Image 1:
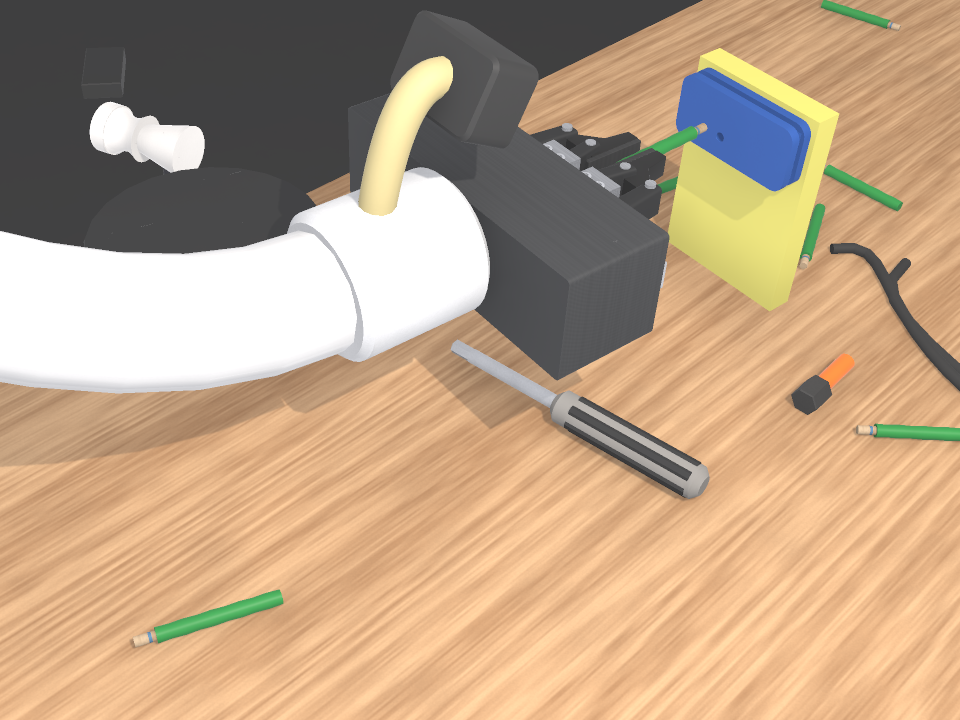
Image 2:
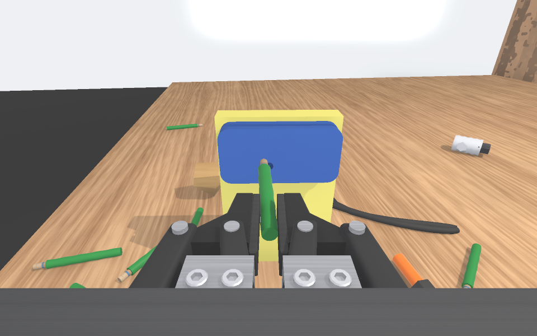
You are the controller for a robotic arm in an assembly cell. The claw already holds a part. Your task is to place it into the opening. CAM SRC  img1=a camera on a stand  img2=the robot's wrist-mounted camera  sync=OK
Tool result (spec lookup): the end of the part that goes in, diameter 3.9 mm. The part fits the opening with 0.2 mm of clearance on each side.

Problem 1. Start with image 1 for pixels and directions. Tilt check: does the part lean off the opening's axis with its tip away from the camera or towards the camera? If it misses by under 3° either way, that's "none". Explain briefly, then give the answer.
If it were straight, the part would be seen about 47° from end-on
It's seen about 46° from end-on
Its tail end leans 47 - 46 = 1° towards the camera, so its tip points away from the camera
Final answer: none

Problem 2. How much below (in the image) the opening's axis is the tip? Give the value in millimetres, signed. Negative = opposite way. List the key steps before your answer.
Tip at (704, 127), opening at (719, 137)
Gap along the axis ≈ 8.9 mm
Pushed straight in, it lands at (717, 120)
Its miss has a component of 15.7 px up in the image
Scale that way ≈ 2.25 px/mm
Offset = 15.7 / 2.25 = 7.0 mm
Final answer: -7.0

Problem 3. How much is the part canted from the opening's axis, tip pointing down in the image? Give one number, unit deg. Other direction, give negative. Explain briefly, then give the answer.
Tip at (704, 127)
30 mm back along its center line: (657, 149)
If it were straight, that would be at (656, 148)
The difference has a component of 1.5 px down in the image
At about 2.33 px/mm, that's 1.5 / 2.33 = 0.6 mm
Its tail end leans asin(0.6 / 30) = 1° that way, so its tip points up in the image
Final answer: -1

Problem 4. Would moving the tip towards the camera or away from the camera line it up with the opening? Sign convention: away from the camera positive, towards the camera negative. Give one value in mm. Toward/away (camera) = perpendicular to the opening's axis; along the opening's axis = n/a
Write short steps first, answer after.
Image 1: tip at (704, 127), opening at (719, 137)
Image 2: tip at (263, 162), opening at (269, 166)
Let g be the gap along the axis, d the offset away from image 1's camera, and s the offset downward in image 1
s ≈ -7.0 mm
In image 1 it looks 4.5 mm out along the axis: 0.73 g + 0.69 d + 0.01 s = 4.5
In image 2 it looks -2.6 mm across the axis (right is positive): -0.74 d + 0.67 s = -2.6
Solving: g = 8.9 mm, d = -2.8 mm
Final answer: 2.8

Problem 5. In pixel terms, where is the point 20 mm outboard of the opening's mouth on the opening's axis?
(689, 151)

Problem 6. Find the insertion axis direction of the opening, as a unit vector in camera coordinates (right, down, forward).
[0.77, -0.40, 0.49]

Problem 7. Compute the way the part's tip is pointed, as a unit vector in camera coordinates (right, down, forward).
[0.75, -0.42, 0.51]

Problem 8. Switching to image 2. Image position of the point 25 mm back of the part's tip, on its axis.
(265, 188)

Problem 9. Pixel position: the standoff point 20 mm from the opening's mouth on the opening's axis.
(270, 185)

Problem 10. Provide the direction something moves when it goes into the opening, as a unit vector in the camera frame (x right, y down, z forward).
[-0.02, -0.46, 0.89]

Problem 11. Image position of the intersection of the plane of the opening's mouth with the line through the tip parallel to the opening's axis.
(263, 154)

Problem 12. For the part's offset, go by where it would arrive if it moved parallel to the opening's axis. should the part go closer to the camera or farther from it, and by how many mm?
farther from the camera, 7.0 mm

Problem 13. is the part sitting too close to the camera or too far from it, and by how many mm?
too close to the camera, 7.0 mm
